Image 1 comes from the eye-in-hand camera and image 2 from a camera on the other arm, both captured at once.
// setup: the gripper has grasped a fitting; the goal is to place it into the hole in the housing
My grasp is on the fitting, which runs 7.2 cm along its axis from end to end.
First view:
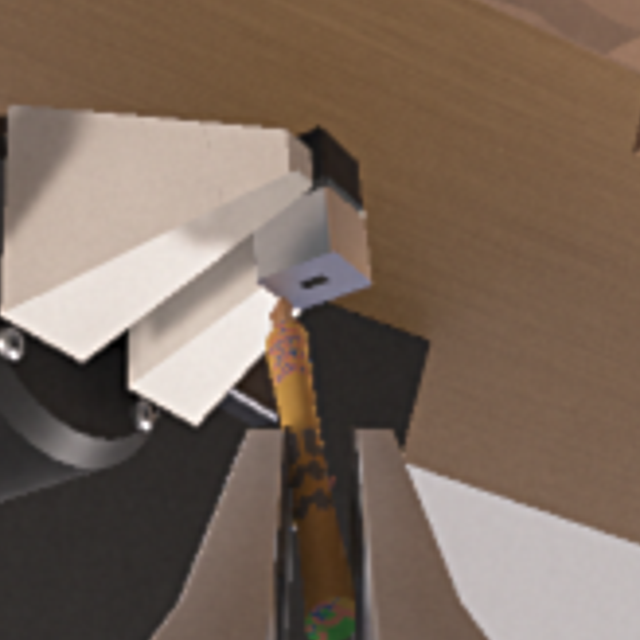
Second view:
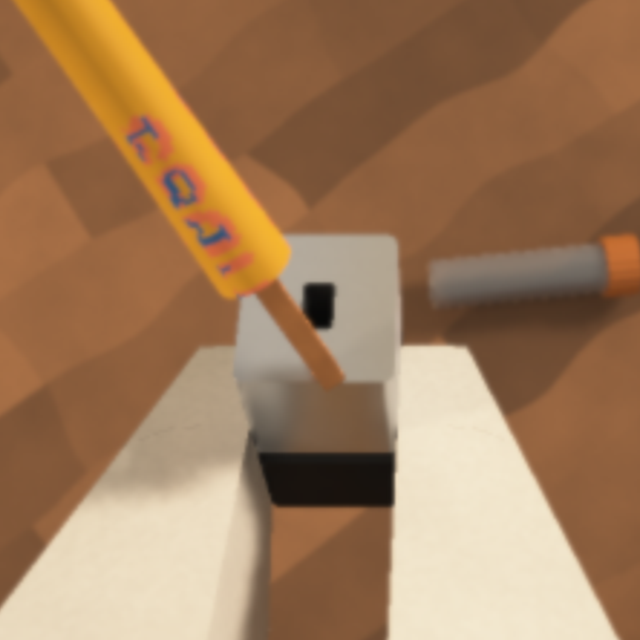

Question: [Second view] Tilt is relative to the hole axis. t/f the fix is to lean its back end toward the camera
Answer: true
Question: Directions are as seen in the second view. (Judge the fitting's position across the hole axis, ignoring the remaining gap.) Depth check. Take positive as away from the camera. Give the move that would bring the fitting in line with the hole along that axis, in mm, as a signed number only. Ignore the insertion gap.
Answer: +7.2
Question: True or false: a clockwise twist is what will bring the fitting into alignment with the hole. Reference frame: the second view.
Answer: True
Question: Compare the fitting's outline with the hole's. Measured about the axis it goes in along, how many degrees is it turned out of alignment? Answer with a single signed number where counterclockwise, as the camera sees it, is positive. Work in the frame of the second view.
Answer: +27 degrees
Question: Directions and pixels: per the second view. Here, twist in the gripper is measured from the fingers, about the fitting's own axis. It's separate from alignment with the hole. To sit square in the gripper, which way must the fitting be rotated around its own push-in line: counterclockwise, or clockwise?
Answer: It must be rotated counterclockwise, by 30 degrees.
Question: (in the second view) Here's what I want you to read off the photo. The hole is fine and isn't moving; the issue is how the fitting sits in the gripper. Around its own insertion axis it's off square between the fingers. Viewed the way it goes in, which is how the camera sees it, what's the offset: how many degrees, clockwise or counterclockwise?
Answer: 30 degrees clockwise
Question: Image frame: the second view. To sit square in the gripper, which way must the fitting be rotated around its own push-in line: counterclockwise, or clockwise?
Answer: It must be rotated counterclockwise, by 30 degrees.
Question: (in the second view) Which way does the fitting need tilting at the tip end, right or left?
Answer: Left
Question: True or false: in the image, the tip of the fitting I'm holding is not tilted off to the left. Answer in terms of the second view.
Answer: True
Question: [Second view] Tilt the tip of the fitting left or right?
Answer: Left
